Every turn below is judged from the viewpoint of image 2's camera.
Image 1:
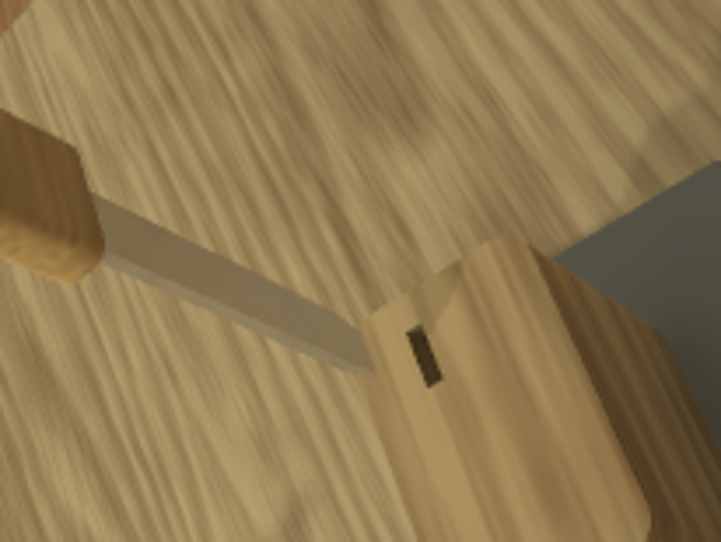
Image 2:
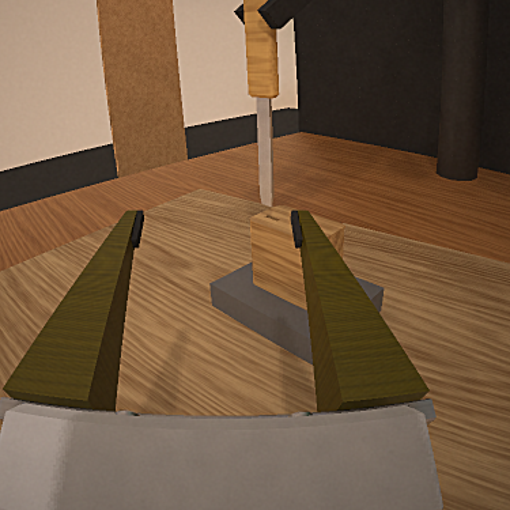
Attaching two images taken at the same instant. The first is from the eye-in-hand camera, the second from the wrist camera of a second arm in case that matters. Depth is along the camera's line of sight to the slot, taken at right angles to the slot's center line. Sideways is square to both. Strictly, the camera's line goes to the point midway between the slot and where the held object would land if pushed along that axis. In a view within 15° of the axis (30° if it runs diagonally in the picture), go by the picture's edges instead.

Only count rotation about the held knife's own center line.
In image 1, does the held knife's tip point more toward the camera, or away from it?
away
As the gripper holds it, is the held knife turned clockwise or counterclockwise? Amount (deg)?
counterclockwise, 19 degrees
